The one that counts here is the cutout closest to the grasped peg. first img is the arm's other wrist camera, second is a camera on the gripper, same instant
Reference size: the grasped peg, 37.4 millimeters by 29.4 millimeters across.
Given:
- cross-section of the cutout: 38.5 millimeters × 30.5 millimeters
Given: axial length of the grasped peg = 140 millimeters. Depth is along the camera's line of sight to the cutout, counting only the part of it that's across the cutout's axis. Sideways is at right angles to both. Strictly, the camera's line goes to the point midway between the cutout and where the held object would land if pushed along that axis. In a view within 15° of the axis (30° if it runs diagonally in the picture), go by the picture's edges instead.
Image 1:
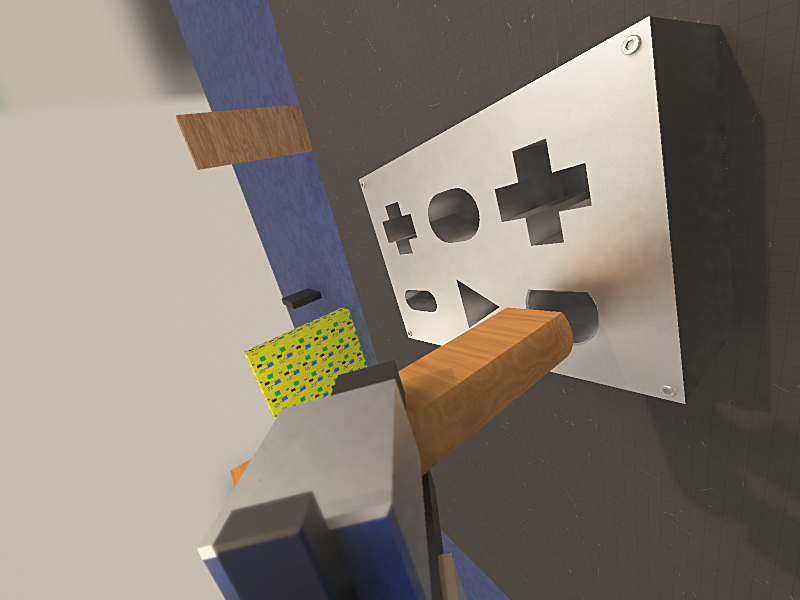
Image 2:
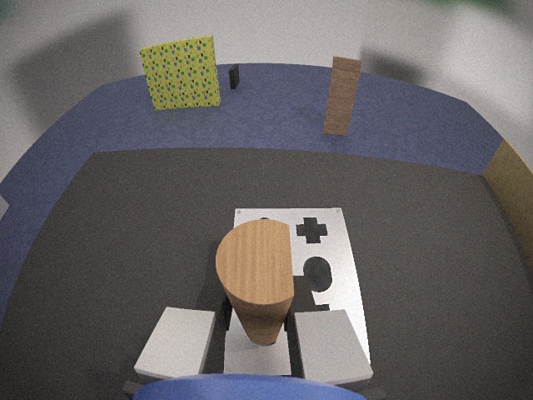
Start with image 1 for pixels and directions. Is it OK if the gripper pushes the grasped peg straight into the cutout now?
Yes. It's lined up and straight, so slide it straight in.
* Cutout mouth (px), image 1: (559, 311)
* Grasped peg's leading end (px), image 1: (536, 329)
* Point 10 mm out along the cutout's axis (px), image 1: (549, 319)
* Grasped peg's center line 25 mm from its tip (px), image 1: (504, 351)
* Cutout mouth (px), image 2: (264, 328)
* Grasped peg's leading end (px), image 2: (264, 325)
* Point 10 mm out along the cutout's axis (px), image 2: (264, 326)
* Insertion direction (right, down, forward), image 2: [0.01, 0.64, 0.76]
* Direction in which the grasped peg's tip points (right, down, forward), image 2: [0.00, 0.66, 0.75]
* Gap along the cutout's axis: 22.4 mm
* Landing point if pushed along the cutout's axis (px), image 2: (264, 328)
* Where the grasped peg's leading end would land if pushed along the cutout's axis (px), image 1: (560, 311)
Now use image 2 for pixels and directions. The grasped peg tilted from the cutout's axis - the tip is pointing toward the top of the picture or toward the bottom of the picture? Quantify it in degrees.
1.1° down
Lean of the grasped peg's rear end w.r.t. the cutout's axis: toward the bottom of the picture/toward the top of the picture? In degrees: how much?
1.1° up
